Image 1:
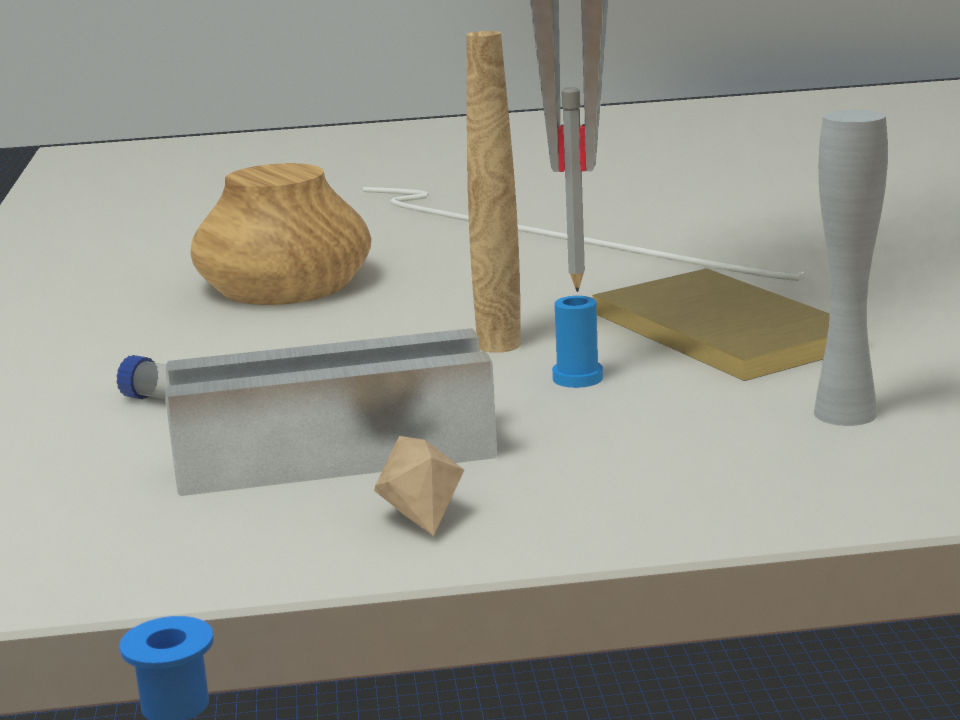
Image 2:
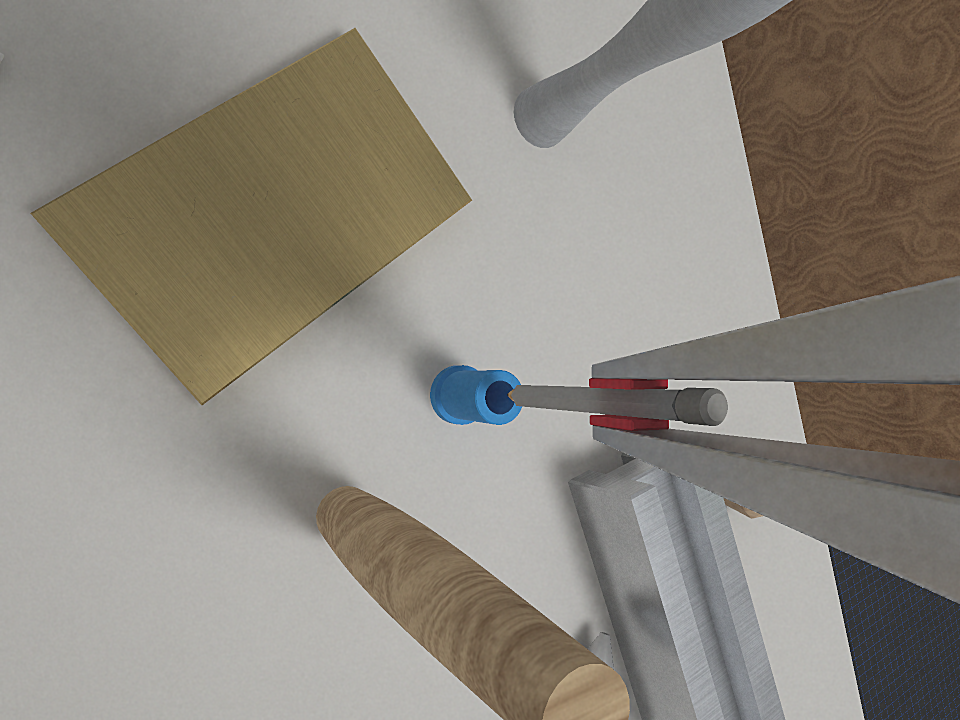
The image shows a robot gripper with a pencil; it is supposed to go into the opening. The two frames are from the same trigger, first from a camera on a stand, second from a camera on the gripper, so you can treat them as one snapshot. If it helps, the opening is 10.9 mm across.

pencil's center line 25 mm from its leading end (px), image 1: (575, 234)
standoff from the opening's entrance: 4.5 mm
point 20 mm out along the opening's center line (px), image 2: (531, 399)
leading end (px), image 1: (577, 291)

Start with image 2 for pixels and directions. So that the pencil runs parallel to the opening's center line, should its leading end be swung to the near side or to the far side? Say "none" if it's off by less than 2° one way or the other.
none
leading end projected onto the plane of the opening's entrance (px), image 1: (577, 301)
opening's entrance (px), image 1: (575, 301)
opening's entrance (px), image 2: (500, 397)
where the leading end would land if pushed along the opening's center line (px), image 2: (501, 394)
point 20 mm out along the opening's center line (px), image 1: (573, 256)
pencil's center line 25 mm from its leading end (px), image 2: (550, 397)
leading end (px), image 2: (508, 394)
